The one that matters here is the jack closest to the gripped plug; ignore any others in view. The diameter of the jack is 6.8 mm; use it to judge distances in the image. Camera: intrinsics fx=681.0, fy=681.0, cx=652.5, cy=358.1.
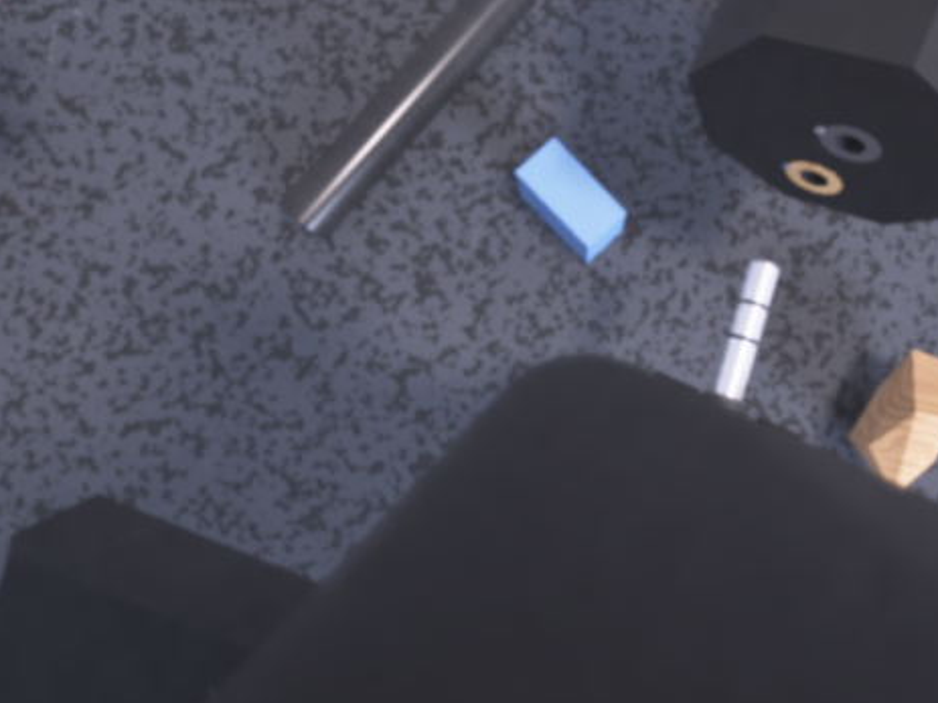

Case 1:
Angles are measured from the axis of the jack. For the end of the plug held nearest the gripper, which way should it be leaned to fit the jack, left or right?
left
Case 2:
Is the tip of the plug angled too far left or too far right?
Too far left
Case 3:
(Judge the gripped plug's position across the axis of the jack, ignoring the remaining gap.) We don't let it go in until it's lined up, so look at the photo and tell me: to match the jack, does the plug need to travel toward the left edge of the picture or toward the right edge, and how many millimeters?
Toward the right edge, 2.4 mm
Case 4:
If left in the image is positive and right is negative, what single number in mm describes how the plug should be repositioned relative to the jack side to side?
-2.4 mm
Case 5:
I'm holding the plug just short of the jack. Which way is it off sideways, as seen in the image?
Left.
